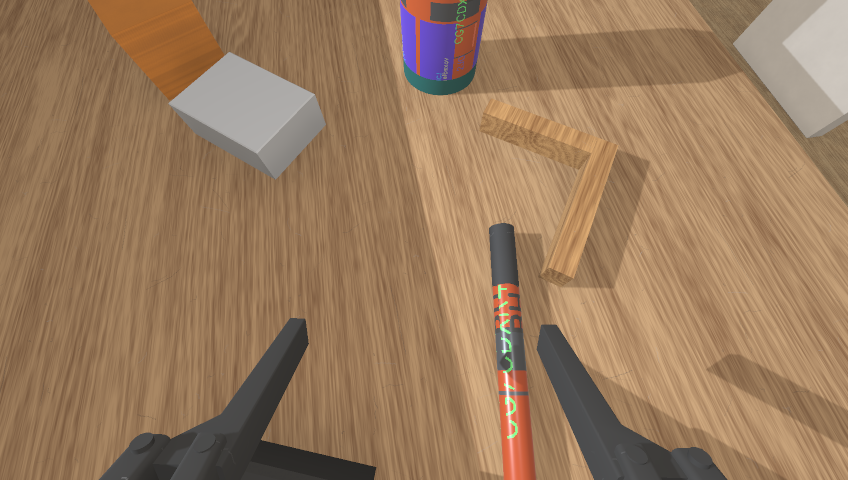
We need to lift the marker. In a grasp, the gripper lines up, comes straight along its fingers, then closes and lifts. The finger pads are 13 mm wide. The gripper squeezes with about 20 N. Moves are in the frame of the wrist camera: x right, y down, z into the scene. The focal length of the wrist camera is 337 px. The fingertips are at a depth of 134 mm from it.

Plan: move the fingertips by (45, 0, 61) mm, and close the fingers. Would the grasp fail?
Yes.

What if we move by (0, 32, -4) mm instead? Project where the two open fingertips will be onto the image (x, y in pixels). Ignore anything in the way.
(303, 416) and (542, 423)

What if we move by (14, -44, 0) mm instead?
(341, 221) and (572, 227)

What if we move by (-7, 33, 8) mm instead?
(296, 404) and (514, 409)

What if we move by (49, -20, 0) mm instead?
(429, 280) and (661, 285)

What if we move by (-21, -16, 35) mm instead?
(289, 280) and (472, 285)

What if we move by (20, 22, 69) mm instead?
(380, 336) and (532, 340)

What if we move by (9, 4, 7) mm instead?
(335, 337) and (555, 342)

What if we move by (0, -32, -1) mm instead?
(306, 251) and (539, 257)
